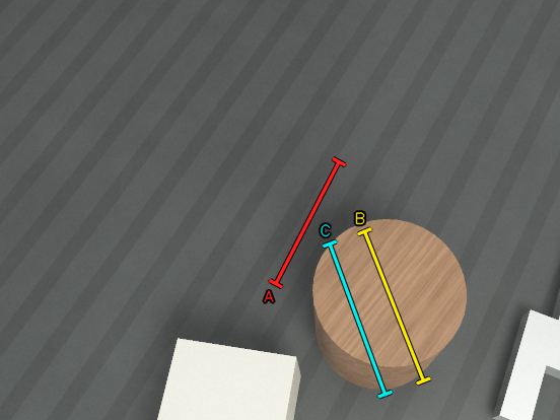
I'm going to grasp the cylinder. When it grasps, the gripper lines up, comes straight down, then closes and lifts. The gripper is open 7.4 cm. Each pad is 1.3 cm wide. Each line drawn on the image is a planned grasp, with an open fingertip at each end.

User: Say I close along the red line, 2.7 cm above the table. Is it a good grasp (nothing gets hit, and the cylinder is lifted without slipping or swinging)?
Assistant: No
